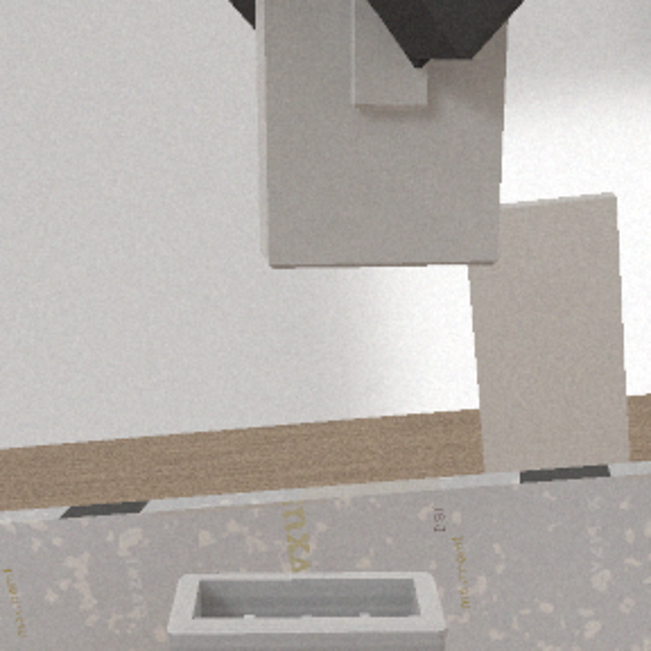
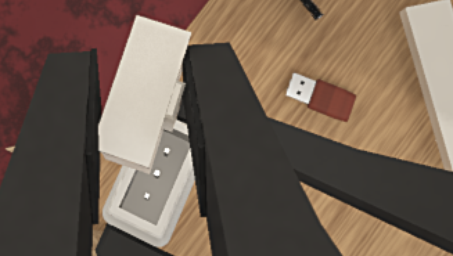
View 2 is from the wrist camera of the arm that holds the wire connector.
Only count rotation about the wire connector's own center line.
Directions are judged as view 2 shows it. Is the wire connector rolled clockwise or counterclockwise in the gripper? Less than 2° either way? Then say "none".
Clockwise
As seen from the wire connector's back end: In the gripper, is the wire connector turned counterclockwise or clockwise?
Clockwise
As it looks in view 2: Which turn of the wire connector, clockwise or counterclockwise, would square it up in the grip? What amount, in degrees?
Counterclockwise, 22°
